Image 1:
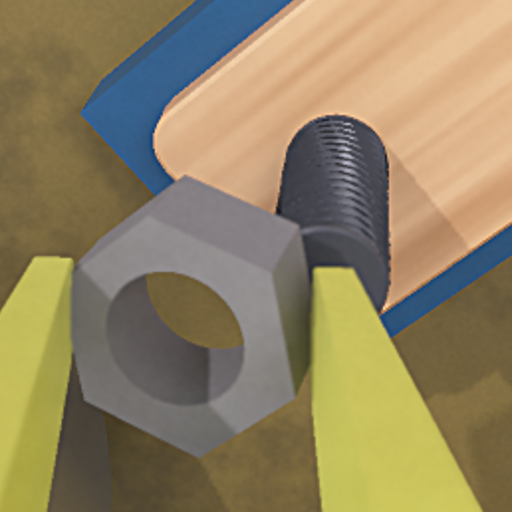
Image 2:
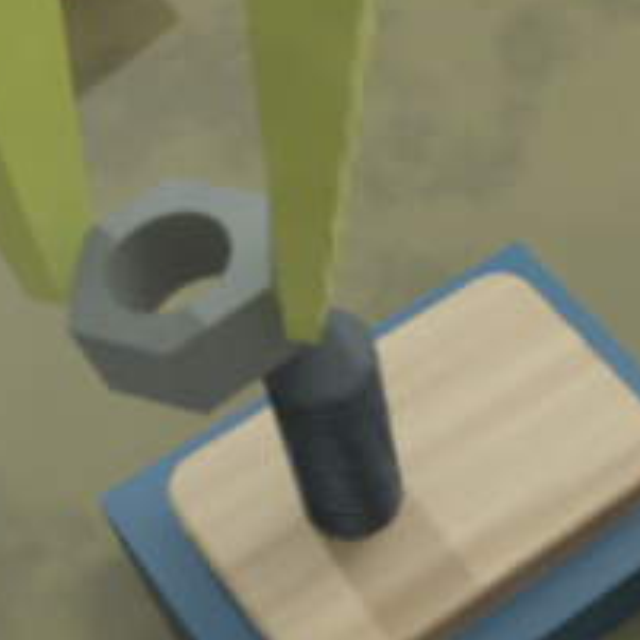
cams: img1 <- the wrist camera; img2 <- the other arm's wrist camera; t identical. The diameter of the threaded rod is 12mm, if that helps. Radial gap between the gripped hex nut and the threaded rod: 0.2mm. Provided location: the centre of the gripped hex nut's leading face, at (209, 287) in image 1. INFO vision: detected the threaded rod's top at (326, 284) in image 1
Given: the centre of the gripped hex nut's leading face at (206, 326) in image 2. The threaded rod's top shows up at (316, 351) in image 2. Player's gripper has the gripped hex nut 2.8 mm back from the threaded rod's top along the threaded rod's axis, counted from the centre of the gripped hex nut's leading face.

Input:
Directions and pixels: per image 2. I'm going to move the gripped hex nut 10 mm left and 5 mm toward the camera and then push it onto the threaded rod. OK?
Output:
Not yet. That move goes the wrong way. Swing the gripped hex nut's rear end 8.1° right and 5.4° toward the camera, pivoting on its leading end. Shift the gripped hex nut 10 mm right and 5 mm toward the camera. Then slide it straight on.
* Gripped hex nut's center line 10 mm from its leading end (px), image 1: (174, 338)
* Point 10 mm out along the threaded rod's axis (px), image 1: (321, 340)
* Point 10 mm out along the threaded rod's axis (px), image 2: (302, 292)
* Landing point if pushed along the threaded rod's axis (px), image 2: (212, 342)
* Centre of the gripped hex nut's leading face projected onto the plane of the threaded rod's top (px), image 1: (213, 272)

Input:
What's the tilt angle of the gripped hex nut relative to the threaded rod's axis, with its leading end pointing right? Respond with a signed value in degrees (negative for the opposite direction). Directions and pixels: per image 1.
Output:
9.7

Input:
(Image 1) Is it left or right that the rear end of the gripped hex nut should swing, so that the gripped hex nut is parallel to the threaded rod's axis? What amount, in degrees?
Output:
Right, 9.7°
